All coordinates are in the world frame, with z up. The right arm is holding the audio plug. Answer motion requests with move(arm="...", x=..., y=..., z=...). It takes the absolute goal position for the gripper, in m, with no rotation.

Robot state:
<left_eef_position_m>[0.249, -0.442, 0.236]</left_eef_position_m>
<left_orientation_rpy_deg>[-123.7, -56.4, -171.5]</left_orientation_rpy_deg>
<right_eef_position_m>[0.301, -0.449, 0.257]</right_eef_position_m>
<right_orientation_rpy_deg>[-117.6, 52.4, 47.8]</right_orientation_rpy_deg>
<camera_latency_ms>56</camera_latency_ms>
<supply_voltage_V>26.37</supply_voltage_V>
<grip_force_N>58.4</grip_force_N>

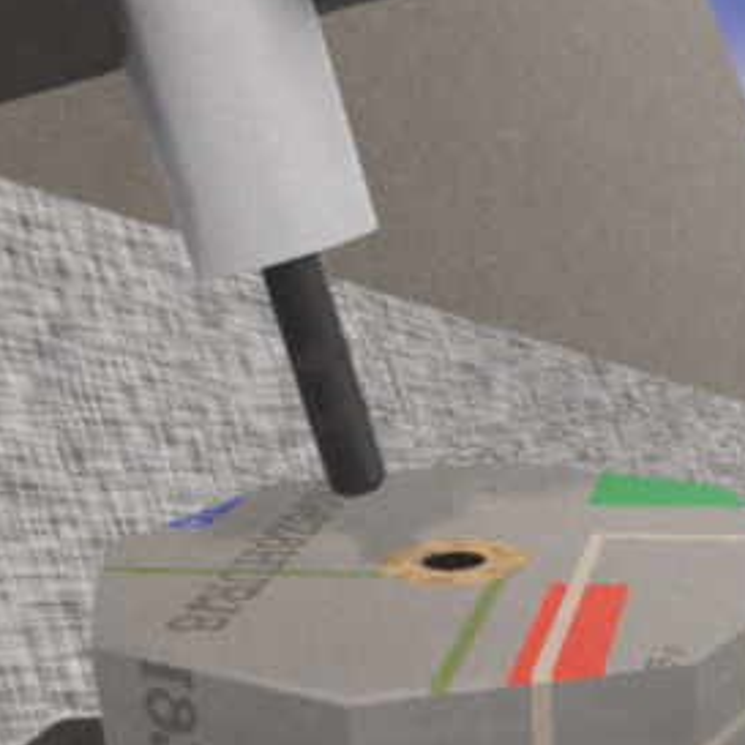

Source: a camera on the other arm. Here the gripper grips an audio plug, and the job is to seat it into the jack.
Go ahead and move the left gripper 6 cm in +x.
move(arm="left", x=0.309, y=-0.442, z=0.236)
